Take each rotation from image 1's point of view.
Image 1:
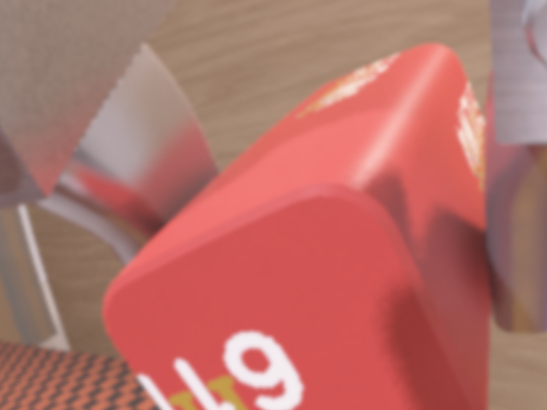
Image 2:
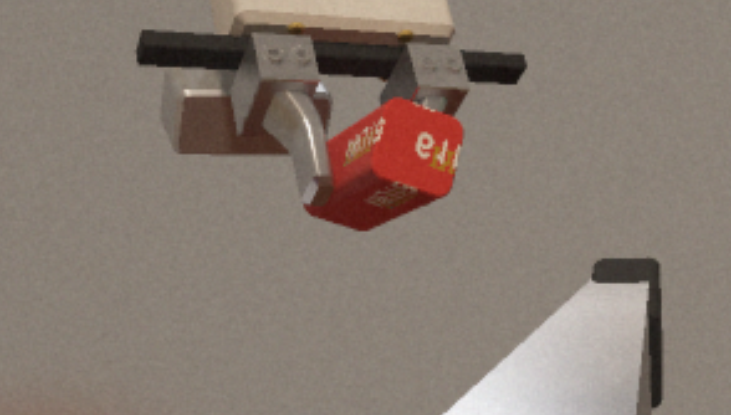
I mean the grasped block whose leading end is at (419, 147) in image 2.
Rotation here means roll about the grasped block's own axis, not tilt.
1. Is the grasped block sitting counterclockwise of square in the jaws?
Yes
